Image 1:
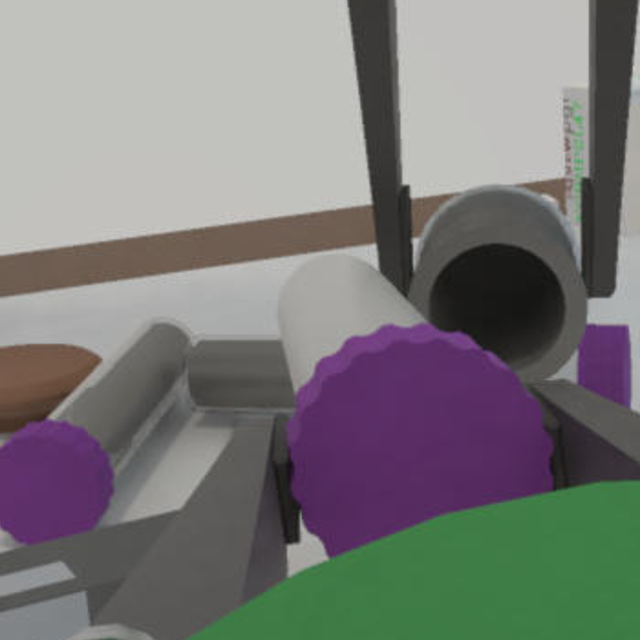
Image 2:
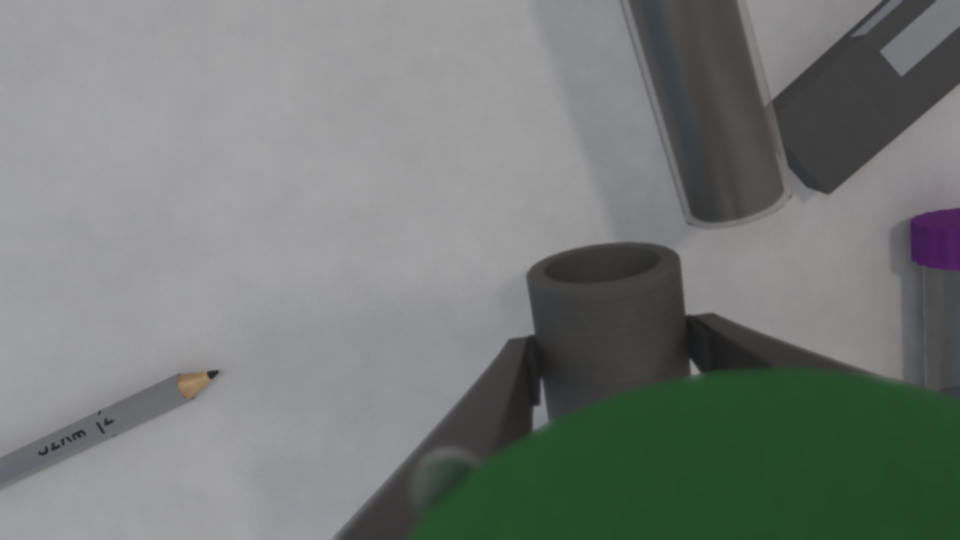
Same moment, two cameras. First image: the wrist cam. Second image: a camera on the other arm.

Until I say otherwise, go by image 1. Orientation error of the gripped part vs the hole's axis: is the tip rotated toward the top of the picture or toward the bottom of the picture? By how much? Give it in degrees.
3° down
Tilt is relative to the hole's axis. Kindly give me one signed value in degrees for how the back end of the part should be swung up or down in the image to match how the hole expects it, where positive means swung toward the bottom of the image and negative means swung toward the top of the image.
+3°
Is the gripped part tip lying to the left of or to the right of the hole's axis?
left
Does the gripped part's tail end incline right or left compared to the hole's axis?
right
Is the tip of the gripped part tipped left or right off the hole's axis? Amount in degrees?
11° left
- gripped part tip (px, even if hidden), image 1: (335, 311)
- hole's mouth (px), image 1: (496, 309)
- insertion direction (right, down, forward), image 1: [0.24, -0.19, 0.95]
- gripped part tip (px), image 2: (738, 209)
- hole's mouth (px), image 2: (601, 263)
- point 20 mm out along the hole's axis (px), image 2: (589, 171)
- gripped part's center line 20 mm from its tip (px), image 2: (713, 116)
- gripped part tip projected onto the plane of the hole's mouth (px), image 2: (741, 246)
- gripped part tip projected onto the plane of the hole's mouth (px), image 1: (340, 303)
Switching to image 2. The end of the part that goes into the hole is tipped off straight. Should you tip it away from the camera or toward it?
toward
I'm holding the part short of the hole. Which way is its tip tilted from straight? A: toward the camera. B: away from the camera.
B
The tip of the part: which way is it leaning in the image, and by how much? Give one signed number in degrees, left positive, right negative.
-10°
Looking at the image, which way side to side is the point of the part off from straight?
Right
